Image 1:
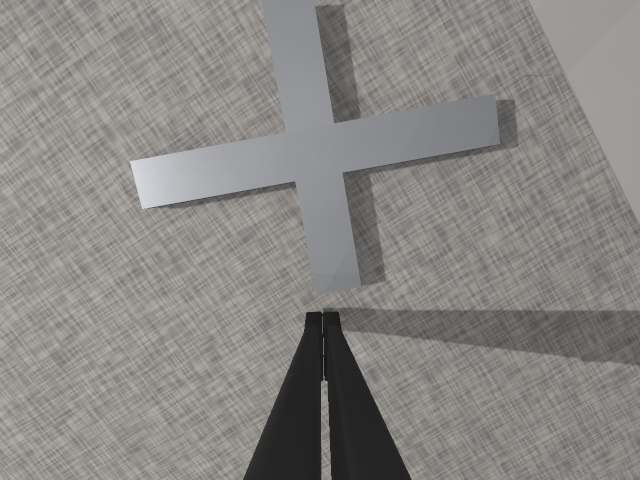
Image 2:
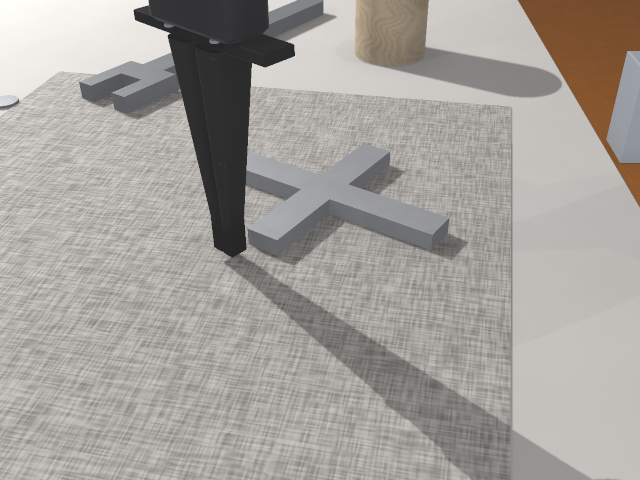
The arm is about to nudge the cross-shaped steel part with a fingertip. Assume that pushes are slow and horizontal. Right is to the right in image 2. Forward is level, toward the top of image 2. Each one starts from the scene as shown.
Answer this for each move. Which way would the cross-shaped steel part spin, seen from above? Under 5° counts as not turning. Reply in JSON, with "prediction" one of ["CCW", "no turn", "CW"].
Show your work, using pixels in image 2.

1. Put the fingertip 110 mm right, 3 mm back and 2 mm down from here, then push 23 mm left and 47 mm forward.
Center of mass: (324, 194)
Path: (420, 252) to (375, 209)
Looking along the push, its line passes 21 mm right of the center of mass.
Pushing on the right turns it counterclockwise.
Answer: {"prediction": "CCW"}

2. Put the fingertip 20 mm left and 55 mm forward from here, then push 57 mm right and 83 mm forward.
Center of mass: (324, 194)
Path: (208, 198) to (300, 138)
Looking along the push, its line passes 58 mm left of the center of mass.
Pushing on the left turns it clockwise.
Answer: {"prediction": "CW"}

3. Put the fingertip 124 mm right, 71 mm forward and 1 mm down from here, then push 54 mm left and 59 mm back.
Center of mass: (324, 194)
Path: (429, 185) to (350, 236)
Looking along the push, its line passes 44 mm left of the center of mass.
Pushing on the left turns it clockwise.
Answer: {"prediction": "CW"}
